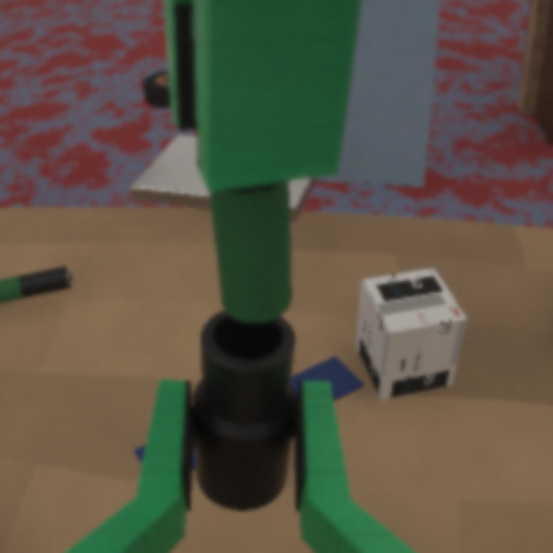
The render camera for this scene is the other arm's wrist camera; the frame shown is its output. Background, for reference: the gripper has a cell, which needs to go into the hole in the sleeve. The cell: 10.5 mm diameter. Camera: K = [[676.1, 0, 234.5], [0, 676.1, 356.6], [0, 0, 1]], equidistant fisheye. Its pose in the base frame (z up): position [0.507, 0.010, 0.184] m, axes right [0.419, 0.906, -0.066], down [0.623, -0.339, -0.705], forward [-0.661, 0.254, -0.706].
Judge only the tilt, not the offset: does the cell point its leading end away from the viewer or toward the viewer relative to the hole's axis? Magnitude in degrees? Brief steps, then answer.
Leading end at (256, 300)
10 mm back along its center line: (253, 246)
If it were straight, that would be at (259, 245)
The difference has a component of 1.2 px toward the viewer
At about 4.15 px/mm, that's 1.2 / 4.15 = 0.3 mm
Its back end leans asin(0.3 / 10) = 2° that way, so its leading end points away from the viewer
=> away, 2 degrees

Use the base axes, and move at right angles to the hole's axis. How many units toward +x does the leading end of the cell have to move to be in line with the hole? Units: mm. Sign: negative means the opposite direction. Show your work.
Move to the right ≈ -1.1 mm, along [0.46, 0.88, -0.09]
Move away from the viewer ≈ 1.8 mm, along [-0.88, 0.47, -0.01]
x: -1.1 × 0.46 + 1.8 × -0.88 = -2.1 mm
=> -2.1

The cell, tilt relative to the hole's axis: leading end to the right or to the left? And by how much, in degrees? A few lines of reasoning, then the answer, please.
Leading end at (256, 300)
10 mm back along its center line: (253, 246)
If it were straight, that would be at (259, 245)
The difference has a component of 6.6 px to the left
At about 7.21 px/mm, that's 6.6 / 7.21 = 0.9 mm
Its back end leans asin(0.9 / 10) = 5° that way, so its leading end points to the right
=> right, 5 degrees

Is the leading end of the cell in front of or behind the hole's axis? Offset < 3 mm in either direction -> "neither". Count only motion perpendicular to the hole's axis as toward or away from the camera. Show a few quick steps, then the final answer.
Leading end at (256, 300), hole at (248, 334)
Gap along the axis ≈ 8.8 mm
Pushed straight in, it lands at (254, 343)
Its miss has a component of 8.0 px toward the viewer
Scale that way ≈ 4.33 px/mm
Offset = 8.0 / 4.33 = 1.8 mm
=> neither

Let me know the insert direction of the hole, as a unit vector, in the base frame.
[-0.03, -0.08, -1.00]

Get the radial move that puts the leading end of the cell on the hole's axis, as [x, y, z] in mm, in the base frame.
[-2.1, -0.1, 0.1]

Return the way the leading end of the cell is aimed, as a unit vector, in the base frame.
[-0.02, 0.01, -1.00]

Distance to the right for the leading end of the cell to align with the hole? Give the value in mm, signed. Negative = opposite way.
-1.1

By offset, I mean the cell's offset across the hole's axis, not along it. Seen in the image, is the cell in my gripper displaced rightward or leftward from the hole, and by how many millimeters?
Rightward, 1.1 mm

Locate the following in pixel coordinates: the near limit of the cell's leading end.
(255, 323)

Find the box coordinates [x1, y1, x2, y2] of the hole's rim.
[212, 311, 283, 360]

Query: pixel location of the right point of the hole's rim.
(283, 336)

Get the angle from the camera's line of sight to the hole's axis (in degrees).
47 degrees

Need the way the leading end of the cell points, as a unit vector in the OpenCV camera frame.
[0.07, 0.69, 0.72]
